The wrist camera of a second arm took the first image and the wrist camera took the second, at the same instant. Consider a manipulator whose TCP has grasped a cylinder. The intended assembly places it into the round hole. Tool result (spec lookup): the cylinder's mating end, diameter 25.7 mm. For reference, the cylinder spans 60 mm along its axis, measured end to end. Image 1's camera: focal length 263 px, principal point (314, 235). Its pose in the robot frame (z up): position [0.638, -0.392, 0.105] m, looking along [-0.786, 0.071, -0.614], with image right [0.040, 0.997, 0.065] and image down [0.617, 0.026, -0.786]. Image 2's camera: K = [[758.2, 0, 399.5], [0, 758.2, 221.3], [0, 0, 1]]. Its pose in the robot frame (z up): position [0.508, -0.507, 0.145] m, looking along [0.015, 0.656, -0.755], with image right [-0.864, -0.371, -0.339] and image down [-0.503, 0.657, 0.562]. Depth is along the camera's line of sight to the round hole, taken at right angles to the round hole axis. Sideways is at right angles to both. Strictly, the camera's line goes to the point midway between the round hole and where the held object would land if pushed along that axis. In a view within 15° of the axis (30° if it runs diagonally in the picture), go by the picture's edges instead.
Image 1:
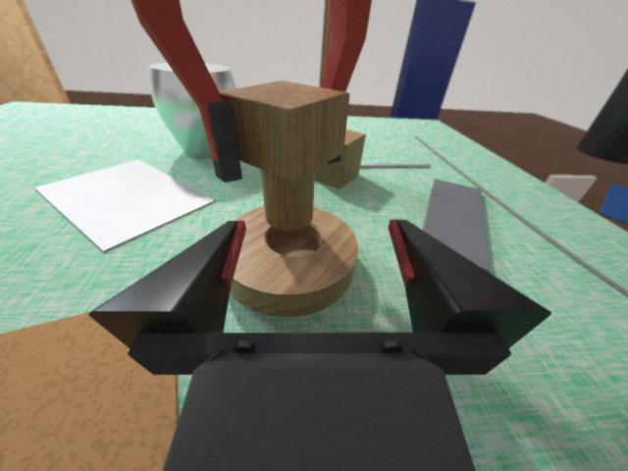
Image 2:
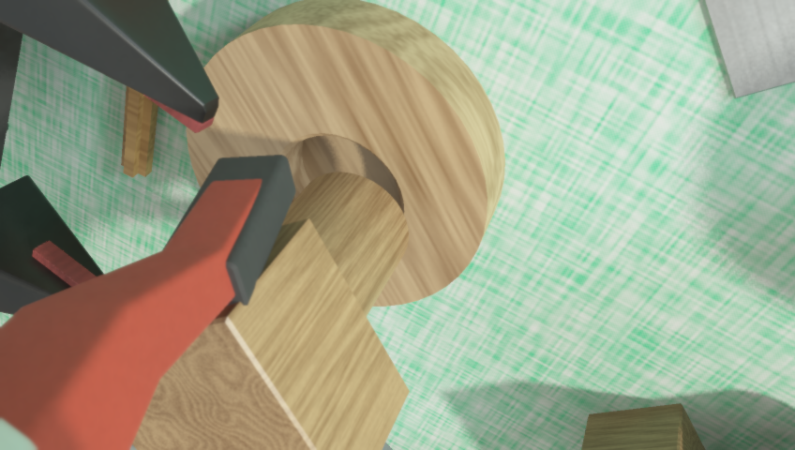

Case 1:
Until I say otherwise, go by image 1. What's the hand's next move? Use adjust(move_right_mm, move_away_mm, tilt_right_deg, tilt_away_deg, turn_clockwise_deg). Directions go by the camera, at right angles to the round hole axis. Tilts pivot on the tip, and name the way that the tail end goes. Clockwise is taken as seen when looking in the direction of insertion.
adjust(2.9, -6.8, 2, 1, 0)
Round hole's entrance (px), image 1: (294, 236)
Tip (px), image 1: (289, 215)
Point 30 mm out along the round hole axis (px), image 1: (295, 186)
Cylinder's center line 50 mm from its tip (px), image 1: (286, 118)
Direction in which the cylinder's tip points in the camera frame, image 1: [-0.03, 0.77, 0.63]
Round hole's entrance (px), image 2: (337, 196)
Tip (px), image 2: (352, 224)
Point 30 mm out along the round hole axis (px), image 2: (276, 277)
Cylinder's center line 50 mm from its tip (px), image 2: (234, 385)
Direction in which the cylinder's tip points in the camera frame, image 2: [0.34, -0.53, 0.77]
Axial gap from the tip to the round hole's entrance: 8.8 mm
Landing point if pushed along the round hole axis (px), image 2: (367, 202)
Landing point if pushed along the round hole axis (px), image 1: (289, 228)

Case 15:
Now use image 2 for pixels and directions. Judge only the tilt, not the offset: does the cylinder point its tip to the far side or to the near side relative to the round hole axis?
Far side

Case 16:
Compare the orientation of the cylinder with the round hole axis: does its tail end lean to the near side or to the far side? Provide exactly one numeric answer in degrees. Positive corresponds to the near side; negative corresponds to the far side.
1.7
